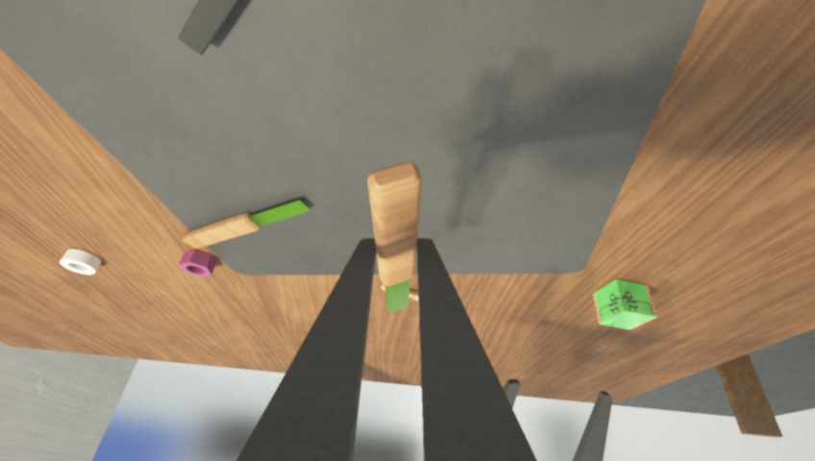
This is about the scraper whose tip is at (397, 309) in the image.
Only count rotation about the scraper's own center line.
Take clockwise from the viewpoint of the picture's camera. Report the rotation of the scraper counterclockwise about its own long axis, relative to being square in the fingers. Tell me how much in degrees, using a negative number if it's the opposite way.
+20
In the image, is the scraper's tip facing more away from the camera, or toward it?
Away
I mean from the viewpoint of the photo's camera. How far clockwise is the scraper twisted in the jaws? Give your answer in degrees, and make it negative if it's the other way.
-20
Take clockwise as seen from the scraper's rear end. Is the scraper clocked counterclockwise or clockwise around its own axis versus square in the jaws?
Counterclockwise
